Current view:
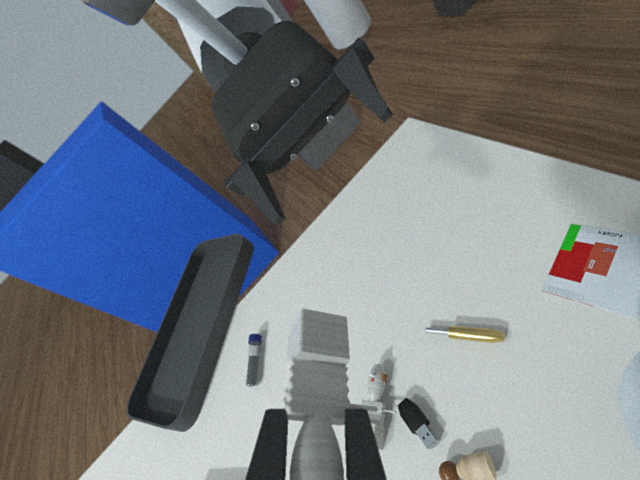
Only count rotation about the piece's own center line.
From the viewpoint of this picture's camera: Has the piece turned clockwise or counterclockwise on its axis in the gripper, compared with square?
Clockwise
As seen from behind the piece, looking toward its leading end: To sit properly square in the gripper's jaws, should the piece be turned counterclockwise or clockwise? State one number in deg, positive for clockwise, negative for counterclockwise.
-18.1
